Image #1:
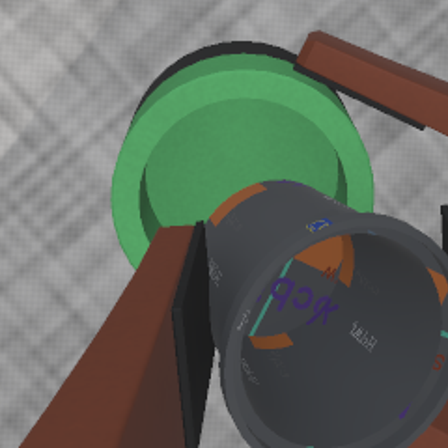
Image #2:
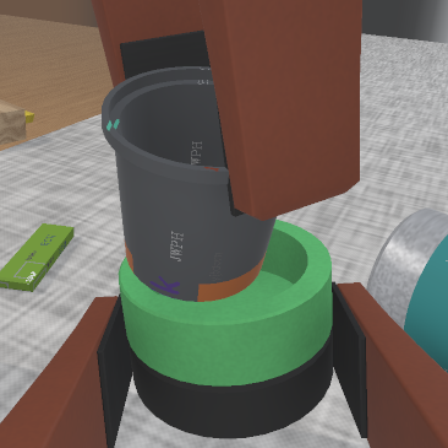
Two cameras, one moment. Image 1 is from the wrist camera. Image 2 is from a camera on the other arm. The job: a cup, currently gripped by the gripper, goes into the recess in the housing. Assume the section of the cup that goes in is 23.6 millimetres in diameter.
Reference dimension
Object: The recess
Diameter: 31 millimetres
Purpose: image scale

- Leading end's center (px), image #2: [194, 249]
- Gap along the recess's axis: 5.8 mm
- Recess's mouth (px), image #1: [243, 199]
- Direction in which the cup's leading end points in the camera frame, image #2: [-0.07, 0.83, 0.55]
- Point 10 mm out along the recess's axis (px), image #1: [245, 226]
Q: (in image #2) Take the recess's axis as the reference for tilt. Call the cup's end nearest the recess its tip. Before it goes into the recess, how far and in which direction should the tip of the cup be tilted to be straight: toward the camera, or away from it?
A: 15° toward the camera
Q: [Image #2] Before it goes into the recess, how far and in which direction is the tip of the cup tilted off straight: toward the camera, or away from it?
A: 15° away from the camera
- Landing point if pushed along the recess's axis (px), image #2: [197, 279]
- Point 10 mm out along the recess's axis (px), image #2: [219, 210]
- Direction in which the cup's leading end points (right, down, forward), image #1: [-0.35, -0.10, 0.93]
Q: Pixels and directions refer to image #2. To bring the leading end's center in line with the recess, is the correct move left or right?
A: Right
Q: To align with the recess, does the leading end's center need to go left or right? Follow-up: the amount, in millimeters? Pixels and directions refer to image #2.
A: Right, 4.9 mm
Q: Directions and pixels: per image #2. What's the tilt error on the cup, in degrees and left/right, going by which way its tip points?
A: 9° left
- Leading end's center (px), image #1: [271, 260]
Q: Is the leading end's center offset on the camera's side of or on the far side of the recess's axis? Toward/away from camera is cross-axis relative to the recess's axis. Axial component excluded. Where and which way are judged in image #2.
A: Camera's side
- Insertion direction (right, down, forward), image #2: [0.09, 0.94, 0.32]
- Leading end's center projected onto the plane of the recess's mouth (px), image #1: [269, 243]
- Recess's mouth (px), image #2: [223, 259]
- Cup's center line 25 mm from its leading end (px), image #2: [206, 123]
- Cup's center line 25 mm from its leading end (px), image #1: [345, 340]
